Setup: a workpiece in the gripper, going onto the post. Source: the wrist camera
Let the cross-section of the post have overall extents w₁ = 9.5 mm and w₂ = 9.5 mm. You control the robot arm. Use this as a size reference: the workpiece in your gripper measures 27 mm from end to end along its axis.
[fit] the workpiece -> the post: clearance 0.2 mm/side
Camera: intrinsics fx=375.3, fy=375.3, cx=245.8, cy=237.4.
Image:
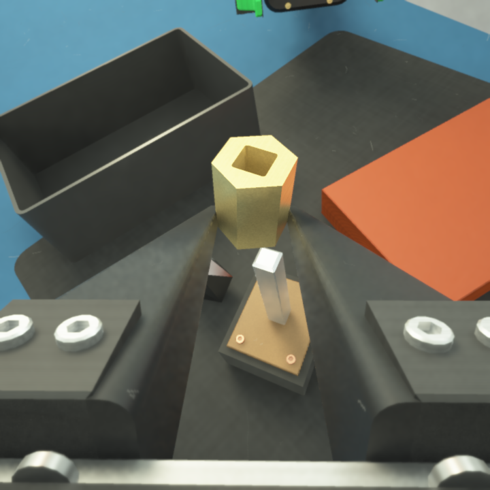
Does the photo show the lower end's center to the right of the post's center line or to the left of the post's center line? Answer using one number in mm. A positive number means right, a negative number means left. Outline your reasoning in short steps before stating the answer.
Lower end at (252, 223), post at (267, 257)
Gap along the axis ≈ 28.3 mm
Pushed straight on, it lands at (262, 265)
Its miss has a component of 5.8 px left
Scale that way ≈ 2.57 px/mm
Offset = 5.8 / 2.57 = 2.3 mm
Final answer: -2.3
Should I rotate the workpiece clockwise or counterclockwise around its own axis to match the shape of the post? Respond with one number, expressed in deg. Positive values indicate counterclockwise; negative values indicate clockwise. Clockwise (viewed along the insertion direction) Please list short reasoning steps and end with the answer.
Across its lower end, its midline runs from (224, 213) to (281, 233)
Matched to the post, that would run from (224, 213) to (281, 233)
So it's rolled about 0°
Final answer: 0
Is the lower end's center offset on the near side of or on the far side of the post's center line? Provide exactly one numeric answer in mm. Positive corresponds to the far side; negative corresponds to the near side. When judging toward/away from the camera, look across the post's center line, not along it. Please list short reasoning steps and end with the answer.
Lower end at (252, 223), post at (267, 257)
Gap along the axis ≈ 28.3 mm
Pushed straight on, it lands at (262, 265)
Its miss has a component of 6.4 px to the near side
Scale that way ≈ 2.22 px/mm
Offset = 6.4 / 2.22 = 2.9 mm
Final answer: -2.9
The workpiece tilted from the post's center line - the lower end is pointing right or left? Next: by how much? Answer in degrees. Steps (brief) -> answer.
Lower end at (252, 223)
20 mm back along its center line: (254, 178)
If it were straight, that would be at (242, 182)
The difference has a component of 12.4 px right
At about 3.54 px/mm, that's 12.4 / 3.54 = 3.5 mm
Its rear end leans asin(3.5 / 20) = 10° that way, so its lower end points left
Final answer: 10° left
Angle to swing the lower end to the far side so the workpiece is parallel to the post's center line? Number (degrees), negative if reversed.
2
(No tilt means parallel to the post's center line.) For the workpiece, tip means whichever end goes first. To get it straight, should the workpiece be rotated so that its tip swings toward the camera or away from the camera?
Away from the camera
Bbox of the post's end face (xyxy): [254, 246, 280, 269]
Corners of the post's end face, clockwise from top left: (261, 246), (280, 252), (272, 269), (254, 263)
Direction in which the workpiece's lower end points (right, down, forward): [-0.01, 0.60, 0.80]
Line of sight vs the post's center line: 31°
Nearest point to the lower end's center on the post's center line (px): (257, 215)
